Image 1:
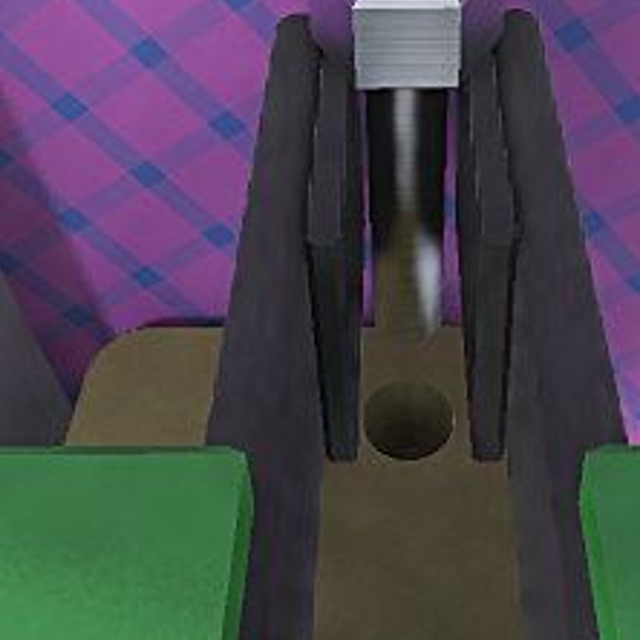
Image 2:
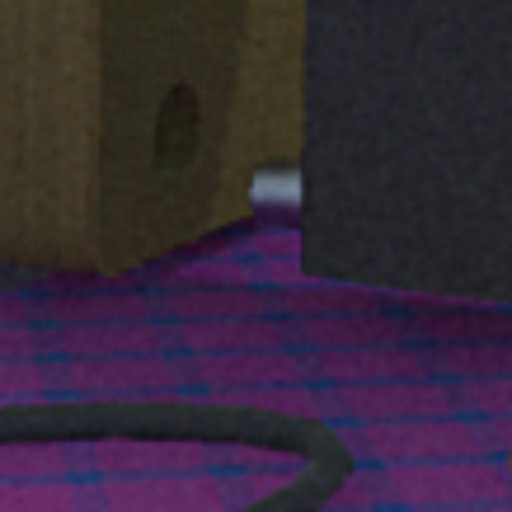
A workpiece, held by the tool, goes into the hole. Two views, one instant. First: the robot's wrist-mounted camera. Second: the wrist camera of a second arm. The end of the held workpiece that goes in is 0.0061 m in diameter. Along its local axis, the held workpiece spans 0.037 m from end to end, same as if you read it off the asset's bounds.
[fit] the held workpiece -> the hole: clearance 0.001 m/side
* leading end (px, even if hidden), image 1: (407, 318)
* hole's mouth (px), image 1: (407, 418)
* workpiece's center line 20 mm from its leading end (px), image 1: (406, 144)
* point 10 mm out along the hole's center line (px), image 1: (405, 345)
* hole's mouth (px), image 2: (178, 130)
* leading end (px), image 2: (263, 189)
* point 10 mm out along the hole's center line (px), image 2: (283, 142)
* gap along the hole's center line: 8.3 mm
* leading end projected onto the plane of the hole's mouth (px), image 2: (176, 178)
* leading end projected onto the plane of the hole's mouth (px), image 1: (409, 378)
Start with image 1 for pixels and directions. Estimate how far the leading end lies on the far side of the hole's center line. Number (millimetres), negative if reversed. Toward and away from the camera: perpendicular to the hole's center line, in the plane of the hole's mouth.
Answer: 4.2
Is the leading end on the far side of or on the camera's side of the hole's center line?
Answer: far side
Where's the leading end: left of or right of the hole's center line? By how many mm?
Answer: 0.2 mm right
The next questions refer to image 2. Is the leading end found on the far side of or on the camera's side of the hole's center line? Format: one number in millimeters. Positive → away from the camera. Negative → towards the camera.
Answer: 0.9
